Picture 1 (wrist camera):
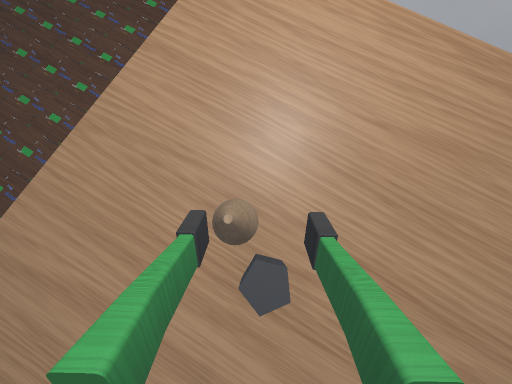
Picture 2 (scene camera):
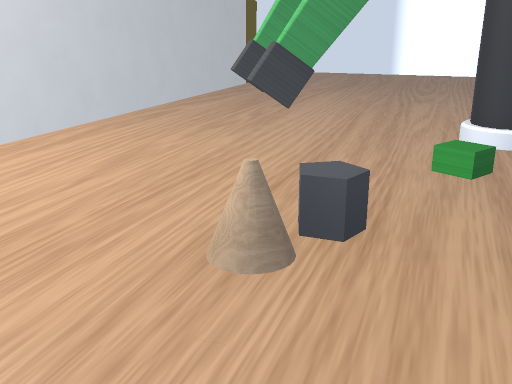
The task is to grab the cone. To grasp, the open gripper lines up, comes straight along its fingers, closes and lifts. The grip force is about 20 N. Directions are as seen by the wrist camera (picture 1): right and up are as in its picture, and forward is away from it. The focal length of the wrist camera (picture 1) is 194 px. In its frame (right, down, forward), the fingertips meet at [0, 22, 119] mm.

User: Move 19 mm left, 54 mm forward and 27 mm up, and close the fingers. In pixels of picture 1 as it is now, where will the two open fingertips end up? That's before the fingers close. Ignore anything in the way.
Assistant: [201, 185] and [268, 186]

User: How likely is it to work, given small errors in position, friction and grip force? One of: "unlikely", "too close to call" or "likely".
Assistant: unlikely

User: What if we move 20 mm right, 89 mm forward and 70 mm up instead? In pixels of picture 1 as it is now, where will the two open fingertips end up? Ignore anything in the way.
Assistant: [246, 146] and [302, 147]

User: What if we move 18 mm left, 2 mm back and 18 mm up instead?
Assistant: [177, 196] and [276, 198]

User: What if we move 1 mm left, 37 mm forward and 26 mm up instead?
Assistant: [218, 185] and [292, 187]

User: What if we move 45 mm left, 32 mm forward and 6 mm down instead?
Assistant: [160, 227] and [237, 228]

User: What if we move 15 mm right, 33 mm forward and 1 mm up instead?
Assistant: [237, 218] and [314, 219]

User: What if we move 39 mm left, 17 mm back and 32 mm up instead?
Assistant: [125, 171] and [239, 173]

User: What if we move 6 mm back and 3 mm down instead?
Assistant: [205, 234] and [308, 236]
